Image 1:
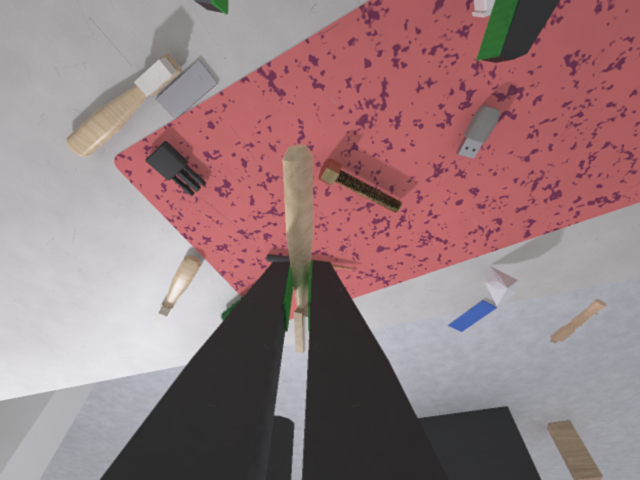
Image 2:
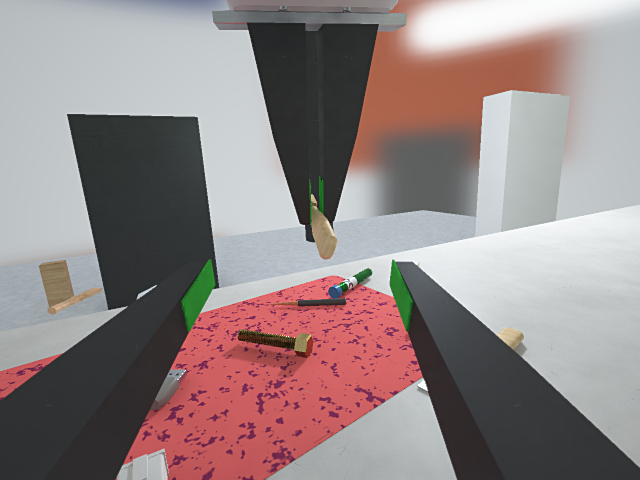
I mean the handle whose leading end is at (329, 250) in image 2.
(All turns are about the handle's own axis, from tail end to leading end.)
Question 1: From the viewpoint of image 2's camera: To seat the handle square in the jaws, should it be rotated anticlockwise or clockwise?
anticlockwise
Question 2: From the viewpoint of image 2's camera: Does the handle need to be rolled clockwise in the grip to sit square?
no
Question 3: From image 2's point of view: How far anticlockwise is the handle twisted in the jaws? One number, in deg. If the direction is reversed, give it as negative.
-19
